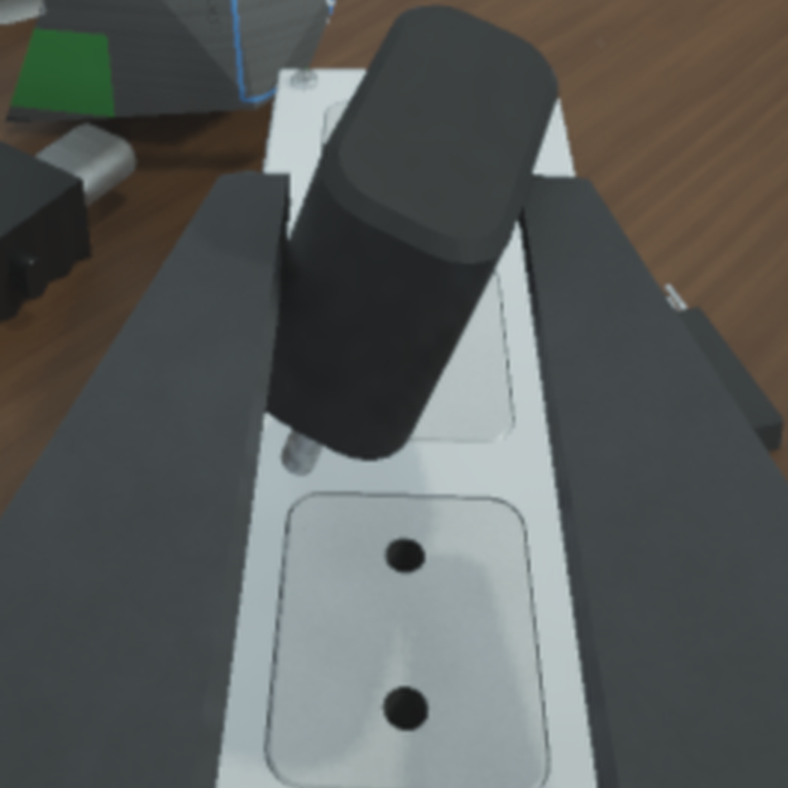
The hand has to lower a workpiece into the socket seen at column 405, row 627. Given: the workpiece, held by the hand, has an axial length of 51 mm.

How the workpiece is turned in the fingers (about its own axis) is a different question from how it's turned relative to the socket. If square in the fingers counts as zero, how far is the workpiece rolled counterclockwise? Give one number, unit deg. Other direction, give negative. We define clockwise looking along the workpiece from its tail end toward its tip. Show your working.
Across its tip, its midline runs from (308, 393) to (338, 409)
Square in the fingers, that would run from (307, 398) to (339, 405)
So it's rolled about 18° clockwise
So: -18

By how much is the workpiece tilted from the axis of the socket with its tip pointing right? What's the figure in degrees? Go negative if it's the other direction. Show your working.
Tip at (323, 401)
50 mm back along its center line: (448, 118)
If it were straight, that would be at (308, 58)
The difference has a component of 137.0 px right
At about 9.03 px/mm, that's 137.0 / 9.03 = 15.2 mm
Its tail end leans asin(15.2 / 50) = 18° that way, so its tip points left
So: -18

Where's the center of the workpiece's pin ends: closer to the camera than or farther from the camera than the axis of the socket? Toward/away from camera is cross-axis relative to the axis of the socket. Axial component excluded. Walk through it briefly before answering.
Tip at (323, 401), socket at (405, 627)
Gap along the axis ≈ 12.4 mm
Pushed straight in, it lands at (326, 476)
Its miss has a component of 151.7 px farther from the camera
Scale that way ≈ 7.06 px/mm
Offset = 151.7 / 7.06 = 21.5 mm
So: Farther

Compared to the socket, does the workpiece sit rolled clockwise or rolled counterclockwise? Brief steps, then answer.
Across its tip, its midline runs from (308, 393) to (338, 409)
Matched to the socket, that would run from (307, 397) to (339, 405)
So it's rolled about 16° clockwise
So: Clockwise

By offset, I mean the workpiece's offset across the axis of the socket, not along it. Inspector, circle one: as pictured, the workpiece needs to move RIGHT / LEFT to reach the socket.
Right

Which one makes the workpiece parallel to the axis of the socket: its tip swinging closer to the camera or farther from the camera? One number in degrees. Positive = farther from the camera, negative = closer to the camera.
-10
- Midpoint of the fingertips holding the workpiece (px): (403, 188)
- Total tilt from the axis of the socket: 20°
